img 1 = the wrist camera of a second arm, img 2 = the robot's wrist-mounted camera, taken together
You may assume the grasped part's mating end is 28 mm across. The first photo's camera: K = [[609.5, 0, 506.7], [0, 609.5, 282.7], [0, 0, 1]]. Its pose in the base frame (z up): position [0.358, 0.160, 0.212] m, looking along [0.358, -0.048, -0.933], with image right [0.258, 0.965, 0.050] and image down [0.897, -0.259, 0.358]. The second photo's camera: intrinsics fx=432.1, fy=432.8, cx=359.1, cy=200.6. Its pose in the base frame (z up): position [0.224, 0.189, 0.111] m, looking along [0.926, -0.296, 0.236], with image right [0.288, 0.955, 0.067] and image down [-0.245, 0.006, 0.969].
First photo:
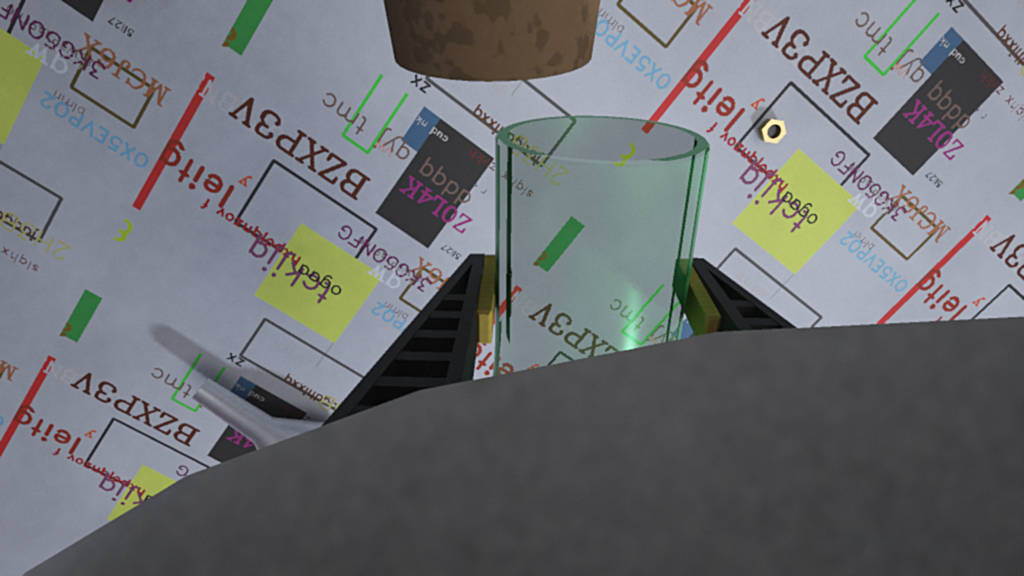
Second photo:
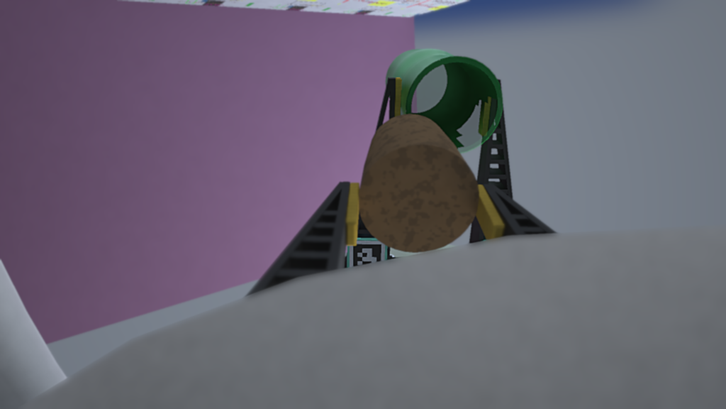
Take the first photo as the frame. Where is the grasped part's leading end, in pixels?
(493, 54)
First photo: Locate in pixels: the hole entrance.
(600, 136)
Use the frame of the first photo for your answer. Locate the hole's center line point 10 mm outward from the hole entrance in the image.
(606, 68)
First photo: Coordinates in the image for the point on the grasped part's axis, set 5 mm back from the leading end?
(492, 12)
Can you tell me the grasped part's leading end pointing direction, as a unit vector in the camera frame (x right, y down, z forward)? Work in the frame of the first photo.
[0.00, 0.83, 0.55]
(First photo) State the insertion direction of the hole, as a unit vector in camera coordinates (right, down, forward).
[-0.01, 0.90, 0.44]
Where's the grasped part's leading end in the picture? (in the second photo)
(408, 152)
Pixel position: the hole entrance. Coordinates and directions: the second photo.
(454, 107)
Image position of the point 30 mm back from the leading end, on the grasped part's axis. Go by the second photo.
(416, 193)
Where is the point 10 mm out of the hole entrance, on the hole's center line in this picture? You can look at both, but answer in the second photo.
(460, 111)
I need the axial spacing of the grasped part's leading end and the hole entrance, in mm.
13.0 mm
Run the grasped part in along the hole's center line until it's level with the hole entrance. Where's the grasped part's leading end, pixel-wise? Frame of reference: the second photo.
(405, 144)
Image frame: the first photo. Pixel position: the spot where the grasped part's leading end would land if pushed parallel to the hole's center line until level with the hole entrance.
(493, 155)
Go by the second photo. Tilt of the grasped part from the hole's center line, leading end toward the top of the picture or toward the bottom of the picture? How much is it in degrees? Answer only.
up, 7 degrees
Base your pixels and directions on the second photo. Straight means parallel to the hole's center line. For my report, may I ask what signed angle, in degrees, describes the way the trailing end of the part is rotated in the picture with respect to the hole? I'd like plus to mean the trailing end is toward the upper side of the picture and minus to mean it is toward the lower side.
-7°
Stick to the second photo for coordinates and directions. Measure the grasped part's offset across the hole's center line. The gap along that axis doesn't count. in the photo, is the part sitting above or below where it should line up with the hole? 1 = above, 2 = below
2
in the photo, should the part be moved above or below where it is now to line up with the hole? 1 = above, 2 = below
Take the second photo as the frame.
1
